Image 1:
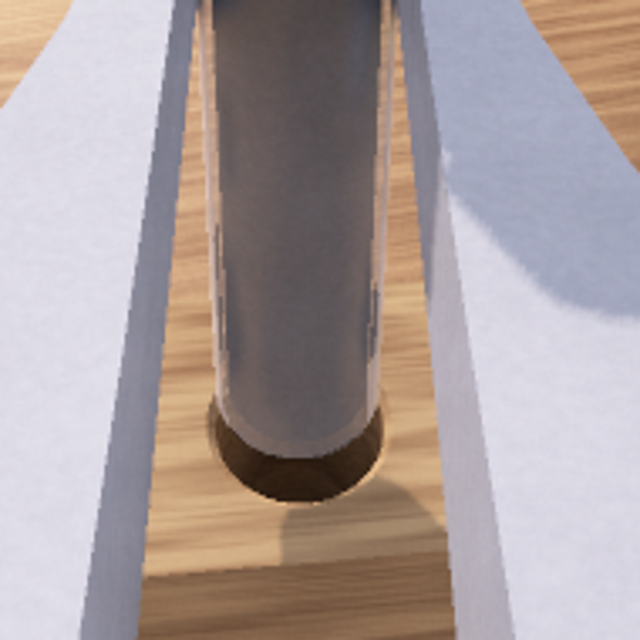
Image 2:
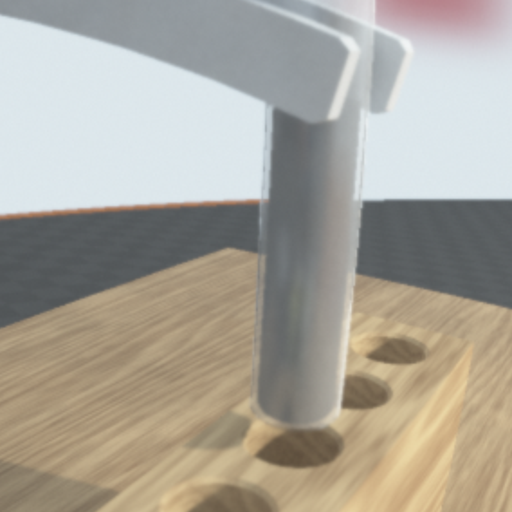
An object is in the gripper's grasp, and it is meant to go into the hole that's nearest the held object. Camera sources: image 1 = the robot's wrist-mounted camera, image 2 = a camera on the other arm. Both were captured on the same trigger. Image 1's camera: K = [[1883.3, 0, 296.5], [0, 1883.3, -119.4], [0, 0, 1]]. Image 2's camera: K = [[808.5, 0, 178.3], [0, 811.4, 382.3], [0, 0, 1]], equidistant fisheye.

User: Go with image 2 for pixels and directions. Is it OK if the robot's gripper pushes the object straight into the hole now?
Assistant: Yes. It's lined up and straight, so slide it straight in.
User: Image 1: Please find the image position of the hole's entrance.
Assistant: [299, 422]
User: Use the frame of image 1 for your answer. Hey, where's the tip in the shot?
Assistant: [297, 393]
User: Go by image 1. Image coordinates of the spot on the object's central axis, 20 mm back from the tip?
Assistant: [297, 255]
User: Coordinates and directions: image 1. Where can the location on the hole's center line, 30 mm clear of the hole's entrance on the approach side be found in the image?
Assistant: [300, 216]
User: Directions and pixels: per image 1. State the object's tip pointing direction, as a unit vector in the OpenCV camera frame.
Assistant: [0.00, 0.76, 0.65]
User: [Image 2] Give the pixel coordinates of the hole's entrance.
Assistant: [292, 440]
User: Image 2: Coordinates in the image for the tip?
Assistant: [294, 411]
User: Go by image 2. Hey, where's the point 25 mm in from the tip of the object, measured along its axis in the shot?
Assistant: [306, 265]
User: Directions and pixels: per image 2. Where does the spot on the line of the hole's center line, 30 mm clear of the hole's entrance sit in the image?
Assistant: [307, 268]
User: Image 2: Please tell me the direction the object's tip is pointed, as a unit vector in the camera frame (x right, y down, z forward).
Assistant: [-0.02, 0.90, 0.44]
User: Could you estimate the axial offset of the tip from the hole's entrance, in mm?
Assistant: 5.2
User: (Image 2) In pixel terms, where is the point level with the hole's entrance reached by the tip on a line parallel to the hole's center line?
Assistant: [291, 439]
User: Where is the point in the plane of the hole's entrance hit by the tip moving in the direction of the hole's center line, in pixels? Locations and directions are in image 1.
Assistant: [297, 425]
